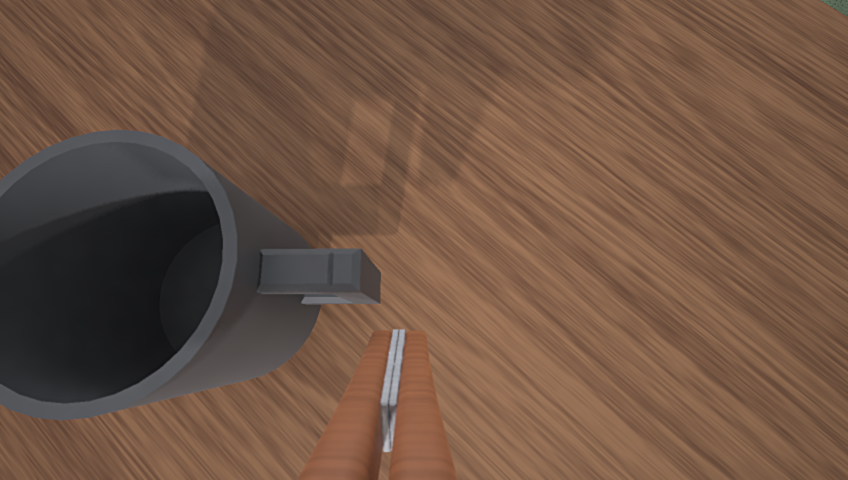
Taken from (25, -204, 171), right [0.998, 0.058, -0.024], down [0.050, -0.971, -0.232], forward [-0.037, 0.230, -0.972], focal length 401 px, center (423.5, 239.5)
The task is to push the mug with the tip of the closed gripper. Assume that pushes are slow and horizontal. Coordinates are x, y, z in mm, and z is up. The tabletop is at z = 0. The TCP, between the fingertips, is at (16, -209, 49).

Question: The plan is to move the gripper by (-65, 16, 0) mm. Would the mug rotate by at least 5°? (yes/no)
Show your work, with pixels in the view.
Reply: The push goes from (399, 349) to (195, 283).
In the view, it goes mostly left.
The center of mass is at (213, 284). Projected to the push's height, it's at (185, 278).
The push's line passes through the center of mass.
Pushing left, through the center of mass, slides it with almost no turn.
Answer: no

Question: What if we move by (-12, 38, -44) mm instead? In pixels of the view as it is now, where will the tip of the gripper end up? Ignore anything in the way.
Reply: (386, 252)

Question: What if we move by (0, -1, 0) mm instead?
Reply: (399, 352)
